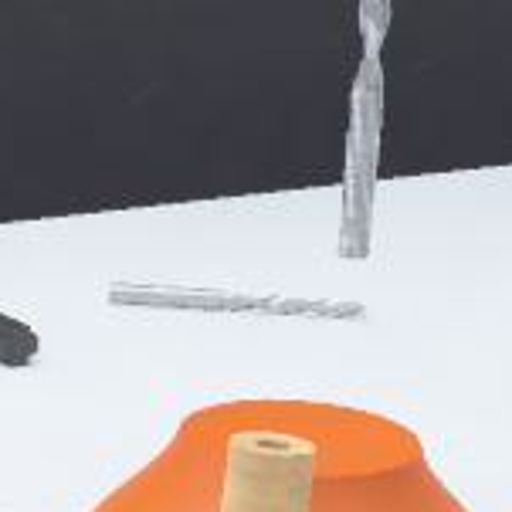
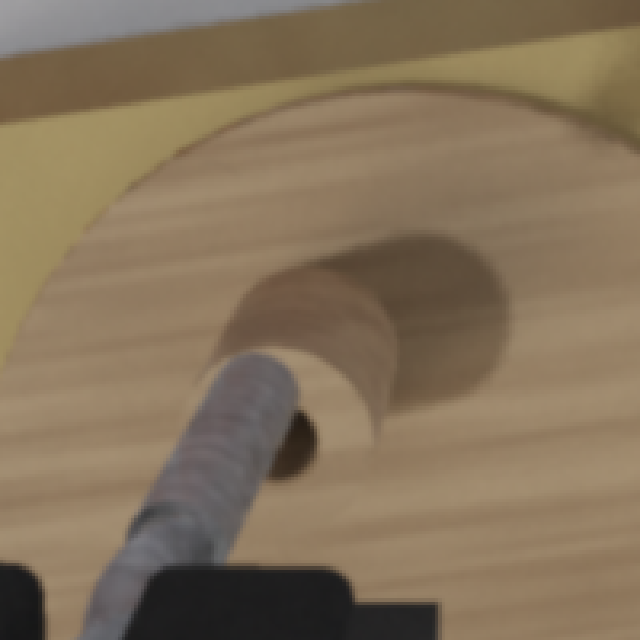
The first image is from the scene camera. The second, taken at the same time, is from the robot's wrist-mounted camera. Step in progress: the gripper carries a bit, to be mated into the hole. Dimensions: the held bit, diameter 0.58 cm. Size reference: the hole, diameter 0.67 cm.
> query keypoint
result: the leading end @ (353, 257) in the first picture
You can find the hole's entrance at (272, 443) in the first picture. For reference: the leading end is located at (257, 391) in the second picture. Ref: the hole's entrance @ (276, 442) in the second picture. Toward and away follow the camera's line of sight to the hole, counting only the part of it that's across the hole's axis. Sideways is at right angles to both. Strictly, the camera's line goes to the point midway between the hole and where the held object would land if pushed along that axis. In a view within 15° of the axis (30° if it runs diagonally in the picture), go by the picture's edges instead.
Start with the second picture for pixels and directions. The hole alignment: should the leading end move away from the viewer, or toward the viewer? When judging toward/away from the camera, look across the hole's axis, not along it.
Away
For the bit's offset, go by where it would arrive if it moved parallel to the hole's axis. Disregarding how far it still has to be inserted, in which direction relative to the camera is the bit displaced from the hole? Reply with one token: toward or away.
toward
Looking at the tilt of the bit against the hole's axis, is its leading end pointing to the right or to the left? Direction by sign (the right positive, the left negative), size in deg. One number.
1
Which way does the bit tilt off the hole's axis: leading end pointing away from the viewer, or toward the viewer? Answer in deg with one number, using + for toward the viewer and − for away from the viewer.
1
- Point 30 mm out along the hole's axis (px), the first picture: (291, 287)
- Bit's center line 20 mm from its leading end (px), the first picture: (362, 151)
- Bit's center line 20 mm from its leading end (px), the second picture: (209, 483)
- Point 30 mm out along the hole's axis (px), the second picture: (230, 561)
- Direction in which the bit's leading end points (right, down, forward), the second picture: [0.02, -0.34, 0.94]
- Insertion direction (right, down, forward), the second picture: [-0.01, -0.33, 0.94]
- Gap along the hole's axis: 35 mm
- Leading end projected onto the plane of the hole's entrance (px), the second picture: (308, 274)
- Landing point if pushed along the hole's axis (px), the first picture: (330, 437)
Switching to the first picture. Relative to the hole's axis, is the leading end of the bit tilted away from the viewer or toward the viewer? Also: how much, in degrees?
0°
